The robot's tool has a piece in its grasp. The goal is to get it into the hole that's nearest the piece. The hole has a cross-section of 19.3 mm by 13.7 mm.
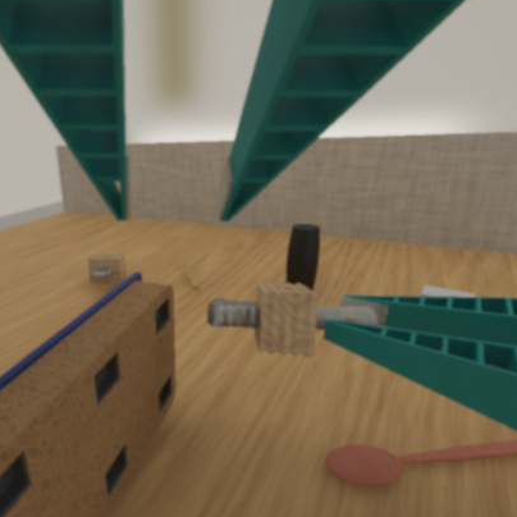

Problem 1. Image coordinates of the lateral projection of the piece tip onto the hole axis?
(207,323)
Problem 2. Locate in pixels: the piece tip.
(208,311)
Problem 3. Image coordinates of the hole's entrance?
(162,315)
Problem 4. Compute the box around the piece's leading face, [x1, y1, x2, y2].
[207, 301, 209, 322]
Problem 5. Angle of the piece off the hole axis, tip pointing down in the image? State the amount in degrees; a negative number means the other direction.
6
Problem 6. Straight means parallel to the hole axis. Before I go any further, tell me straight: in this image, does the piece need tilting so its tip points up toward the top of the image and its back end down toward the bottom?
Yes
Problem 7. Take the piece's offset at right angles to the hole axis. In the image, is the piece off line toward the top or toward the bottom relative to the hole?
Toward the top
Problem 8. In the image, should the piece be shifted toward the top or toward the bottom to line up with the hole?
Toward the bottom
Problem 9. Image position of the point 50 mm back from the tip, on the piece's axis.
(304,317)
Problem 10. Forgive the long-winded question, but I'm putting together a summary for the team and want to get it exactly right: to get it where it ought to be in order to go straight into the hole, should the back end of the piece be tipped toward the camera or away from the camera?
Toward
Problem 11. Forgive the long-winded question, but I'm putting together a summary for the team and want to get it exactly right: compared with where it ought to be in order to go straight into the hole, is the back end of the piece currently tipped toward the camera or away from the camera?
Away
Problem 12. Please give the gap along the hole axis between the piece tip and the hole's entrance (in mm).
27.3 mm
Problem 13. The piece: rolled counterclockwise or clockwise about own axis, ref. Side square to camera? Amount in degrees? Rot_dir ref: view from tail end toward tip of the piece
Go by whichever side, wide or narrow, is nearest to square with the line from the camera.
Counterclockwise, 10°
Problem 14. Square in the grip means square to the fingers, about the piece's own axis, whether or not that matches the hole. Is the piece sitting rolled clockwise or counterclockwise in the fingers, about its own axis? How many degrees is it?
Clockwise, 16°
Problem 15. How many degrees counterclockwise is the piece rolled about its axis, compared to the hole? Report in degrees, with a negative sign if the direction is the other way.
-16
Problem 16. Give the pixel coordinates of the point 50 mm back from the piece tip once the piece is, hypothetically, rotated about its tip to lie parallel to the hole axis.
(305,326)
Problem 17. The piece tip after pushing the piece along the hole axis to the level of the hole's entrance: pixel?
(162,304)
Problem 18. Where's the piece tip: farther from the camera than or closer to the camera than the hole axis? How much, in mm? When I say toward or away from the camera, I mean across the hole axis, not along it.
Closer, 3.0 mm
